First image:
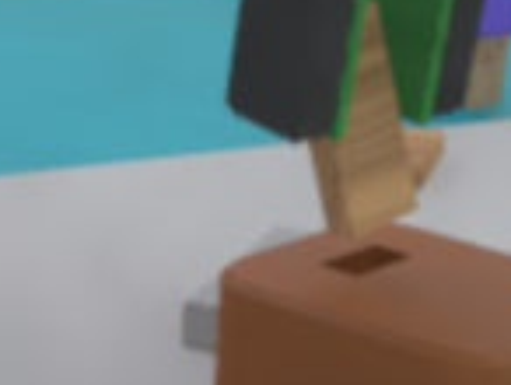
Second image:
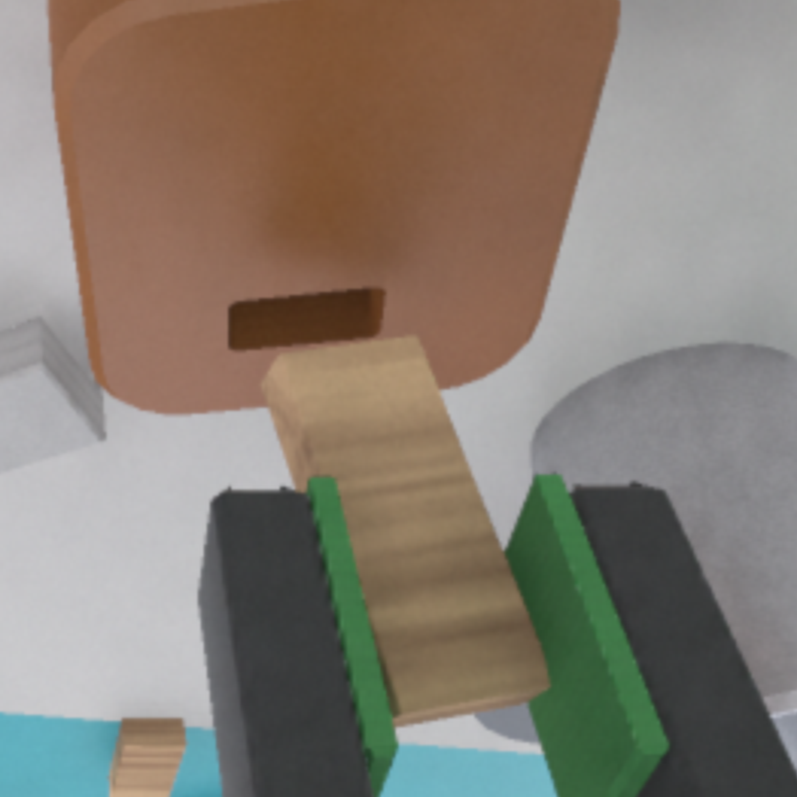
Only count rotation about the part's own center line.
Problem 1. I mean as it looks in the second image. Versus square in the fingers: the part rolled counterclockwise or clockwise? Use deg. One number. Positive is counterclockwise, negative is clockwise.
-7
